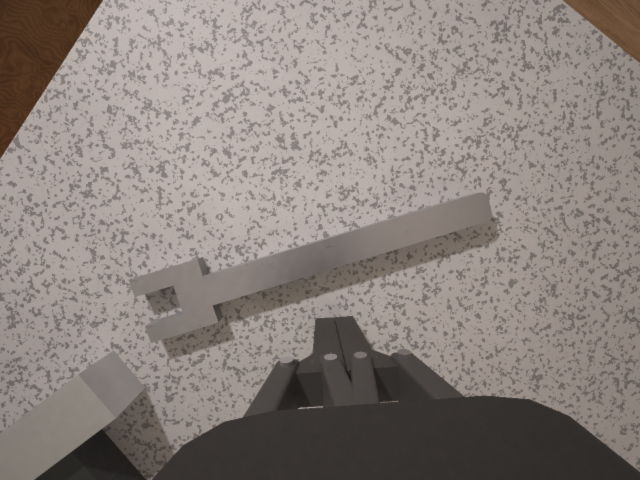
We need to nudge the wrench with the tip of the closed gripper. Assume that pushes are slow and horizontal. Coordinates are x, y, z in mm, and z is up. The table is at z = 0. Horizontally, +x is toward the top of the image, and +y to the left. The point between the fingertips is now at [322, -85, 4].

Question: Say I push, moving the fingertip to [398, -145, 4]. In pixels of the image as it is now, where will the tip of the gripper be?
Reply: [459, 172]

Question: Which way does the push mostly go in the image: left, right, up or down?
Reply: up

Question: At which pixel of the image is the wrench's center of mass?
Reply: [300, 261]

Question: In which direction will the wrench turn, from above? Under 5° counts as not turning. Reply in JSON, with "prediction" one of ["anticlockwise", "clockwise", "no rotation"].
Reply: {"prediction": "anticlockwise"}
